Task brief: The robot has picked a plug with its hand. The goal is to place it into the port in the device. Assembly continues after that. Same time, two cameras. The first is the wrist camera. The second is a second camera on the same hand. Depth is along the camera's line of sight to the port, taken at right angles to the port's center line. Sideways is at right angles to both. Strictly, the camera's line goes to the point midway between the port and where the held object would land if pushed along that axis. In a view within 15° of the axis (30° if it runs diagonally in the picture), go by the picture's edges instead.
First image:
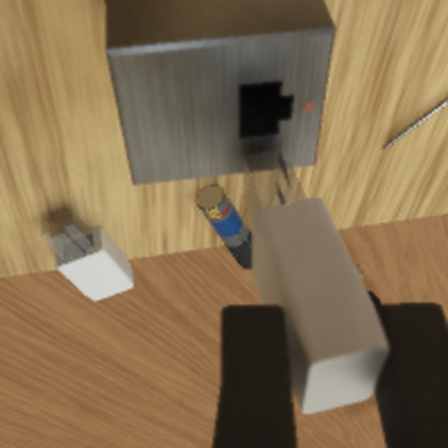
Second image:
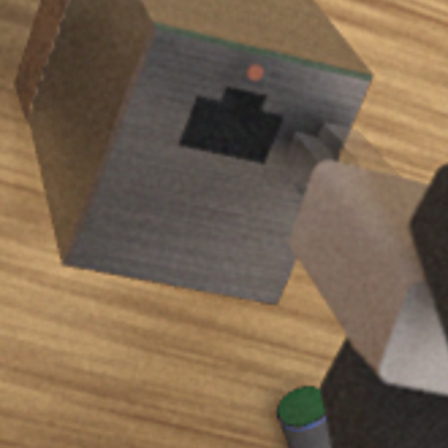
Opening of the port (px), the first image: (259, 110)
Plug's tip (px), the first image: (260, 174)
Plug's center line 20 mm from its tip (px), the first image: (294, 259)
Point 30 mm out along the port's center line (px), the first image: (295, 252)
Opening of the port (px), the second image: (231, 130)
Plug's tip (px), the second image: (327, 164)
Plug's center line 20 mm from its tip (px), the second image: (385, 237)
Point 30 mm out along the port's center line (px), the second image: (304, 270)
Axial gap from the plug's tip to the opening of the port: 3.4 mm
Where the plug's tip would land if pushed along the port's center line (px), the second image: (318, 150)
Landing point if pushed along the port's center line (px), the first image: (257, 161)

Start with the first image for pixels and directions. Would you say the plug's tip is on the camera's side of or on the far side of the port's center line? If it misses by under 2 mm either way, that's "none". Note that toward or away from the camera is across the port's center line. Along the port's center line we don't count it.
Far side

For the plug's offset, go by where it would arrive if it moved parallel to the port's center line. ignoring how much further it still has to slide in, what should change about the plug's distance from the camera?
make it closer

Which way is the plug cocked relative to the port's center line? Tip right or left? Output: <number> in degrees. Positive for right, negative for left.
-7

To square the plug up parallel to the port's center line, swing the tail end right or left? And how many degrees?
7° left

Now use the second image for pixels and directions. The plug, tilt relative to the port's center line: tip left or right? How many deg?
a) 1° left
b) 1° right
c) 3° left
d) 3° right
c

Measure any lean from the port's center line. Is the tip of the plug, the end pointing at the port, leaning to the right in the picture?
No
